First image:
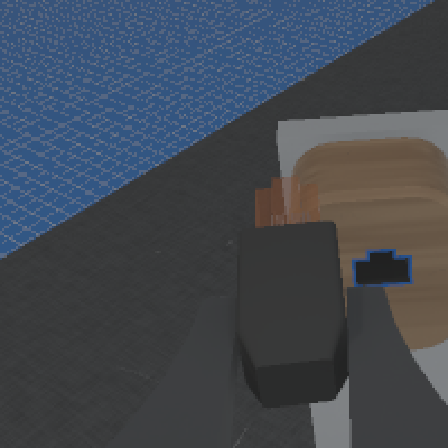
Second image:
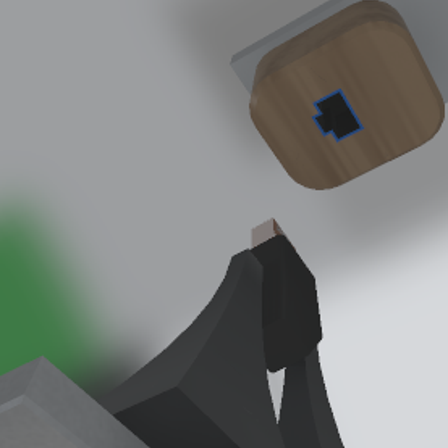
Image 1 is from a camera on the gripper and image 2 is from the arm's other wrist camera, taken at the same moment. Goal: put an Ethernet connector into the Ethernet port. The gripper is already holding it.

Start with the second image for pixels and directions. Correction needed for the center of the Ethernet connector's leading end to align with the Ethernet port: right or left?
Right

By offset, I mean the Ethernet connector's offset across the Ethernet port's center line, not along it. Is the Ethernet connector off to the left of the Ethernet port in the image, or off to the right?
It's off to the left.

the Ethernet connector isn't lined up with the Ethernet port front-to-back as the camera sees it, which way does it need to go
forward, toward the camera

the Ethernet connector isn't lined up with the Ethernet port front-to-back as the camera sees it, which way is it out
back, away from the camera

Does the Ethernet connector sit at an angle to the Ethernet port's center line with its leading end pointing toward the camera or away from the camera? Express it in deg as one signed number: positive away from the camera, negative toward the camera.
6

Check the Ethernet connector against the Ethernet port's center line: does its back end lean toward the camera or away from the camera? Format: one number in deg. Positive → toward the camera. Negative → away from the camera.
6

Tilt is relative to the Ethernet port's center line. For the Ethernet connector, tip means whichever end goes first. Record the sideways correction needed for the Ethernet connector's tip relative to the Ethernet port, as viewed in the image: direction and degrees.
Right, 3°

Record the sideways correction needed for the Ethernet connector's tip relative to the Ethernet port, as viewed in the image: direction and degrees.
Right, 3°
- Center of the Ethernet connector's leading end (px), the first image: [288, 198]
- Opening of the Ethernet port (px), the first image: [382, 271]
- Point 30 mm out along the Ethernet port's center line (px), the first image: [391, 371]
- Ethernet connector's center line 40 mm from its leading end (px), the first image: [295, 365]
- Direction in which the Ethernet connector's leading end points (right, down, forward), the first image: [-0.10, -0.58, 0.81]
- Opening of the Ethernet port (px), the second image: [338, 115]
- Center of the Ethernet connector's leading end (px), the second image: [273, 238]
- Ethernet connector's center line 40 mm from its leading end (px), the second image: [276, 335]
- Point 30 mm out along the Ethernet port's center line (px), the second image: [345, 172]
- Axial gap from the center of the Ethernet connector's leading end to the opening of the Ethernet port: 13.2 mm
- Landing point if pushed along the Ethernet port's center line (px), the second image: [275, 211]
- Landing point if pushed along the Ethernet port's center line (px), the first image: [290, 162]

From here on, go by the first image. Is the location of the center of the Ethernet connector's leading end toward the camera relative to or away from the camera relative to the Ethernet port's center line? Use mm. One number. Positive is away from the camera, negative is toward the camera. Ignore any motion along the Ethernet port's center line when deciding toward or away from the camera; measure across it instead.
-29.2

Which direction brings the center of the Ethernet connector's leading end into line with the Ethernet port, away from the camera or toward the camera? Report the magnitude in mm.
Away, 29.2 mm

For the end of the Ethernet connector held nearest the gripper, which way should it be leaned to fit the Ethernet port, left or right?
left
